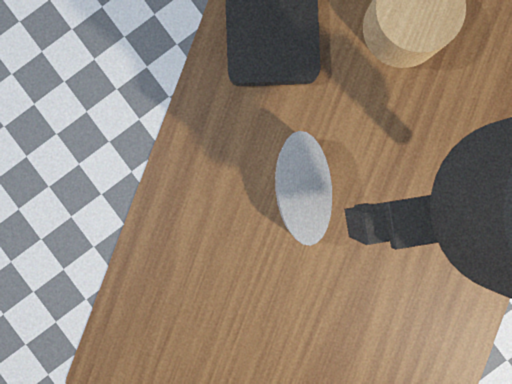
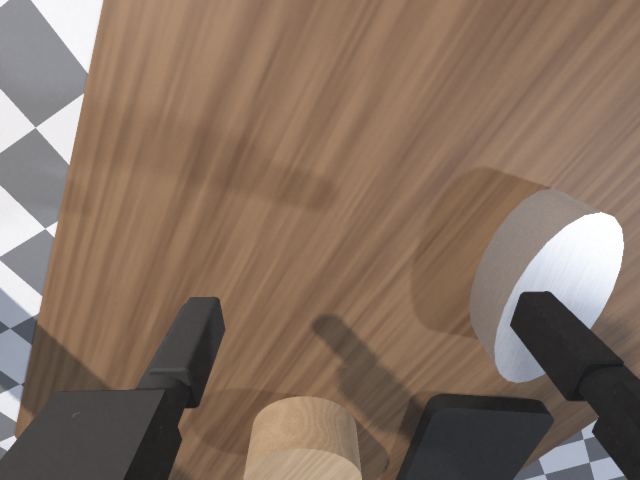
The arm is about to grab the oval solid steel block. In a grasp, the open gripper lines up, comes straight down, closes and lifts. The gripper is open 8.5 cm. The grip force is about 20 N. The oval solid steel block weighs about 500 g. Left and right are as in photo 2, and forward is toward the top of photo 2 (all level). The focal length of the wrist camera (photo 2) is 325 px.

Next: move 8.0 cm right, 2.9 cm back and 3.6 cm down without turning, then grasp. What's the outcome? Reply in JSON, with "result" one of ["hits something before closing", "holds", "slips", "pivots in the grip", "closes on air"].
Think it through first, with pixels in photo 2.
Open fingertips: (439, 310) and (635, 306)
Their height above the table: 1.5 cm
Way in: clear.
The fingers overlap it by 1.0 cm from their tips.
Width at the pads: 3.8 cm
Once gripped, the pads press on it head-on.
Weight: about 500 g
Center of mass: (533, 291), 0.7 cm horizontally from the middle of where it's gripped
The pads can hold that.
Answer: {"result": "holds"}
